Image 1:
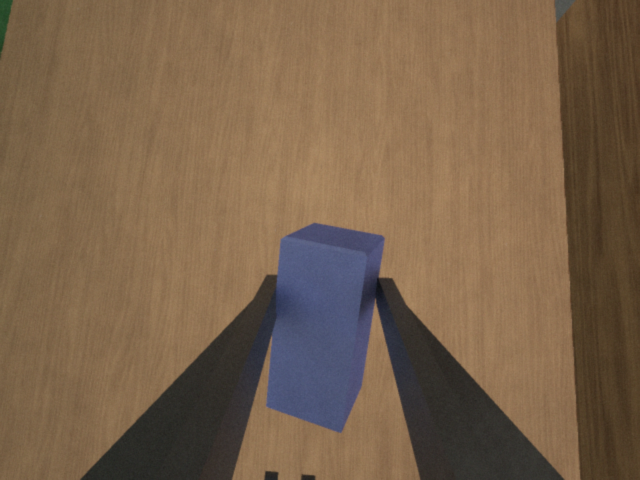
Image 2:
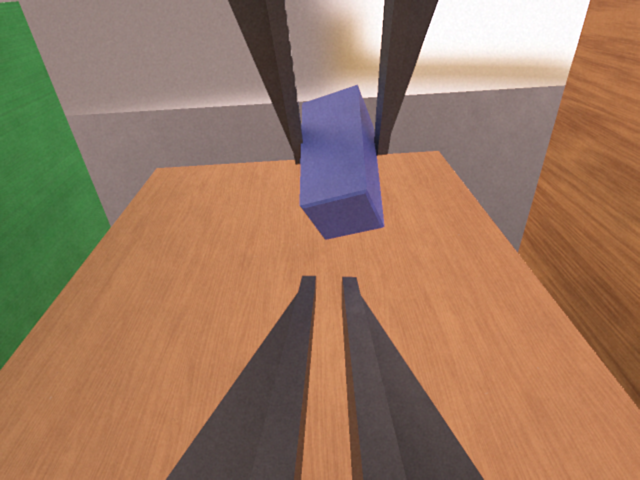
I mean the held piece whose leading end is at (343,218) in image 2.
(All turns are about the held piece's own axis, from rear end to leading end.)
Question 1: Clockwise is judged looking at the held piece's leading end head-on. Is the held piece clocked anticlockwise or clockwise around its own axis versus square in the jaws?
anticlockwise
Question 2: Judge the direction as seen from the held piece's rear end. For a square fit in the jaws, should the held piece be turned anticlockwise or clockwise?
anticlockwise
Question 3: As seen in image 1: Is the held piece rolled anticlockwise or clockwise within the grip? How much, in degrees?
18° clockwise
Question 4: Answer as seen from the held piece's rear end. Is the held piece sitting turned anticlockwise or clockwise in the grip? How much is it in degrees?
18° clockwise
